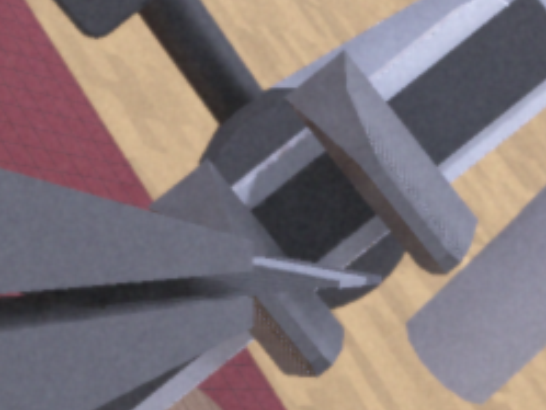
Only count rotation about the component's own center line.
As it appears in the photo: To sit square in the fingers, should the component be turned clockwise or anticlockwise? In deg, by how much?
Anticlockwise, 9 degrees
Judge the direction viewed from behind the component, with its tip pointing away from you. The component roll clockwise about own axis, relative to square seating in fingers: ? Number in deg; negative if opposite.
9
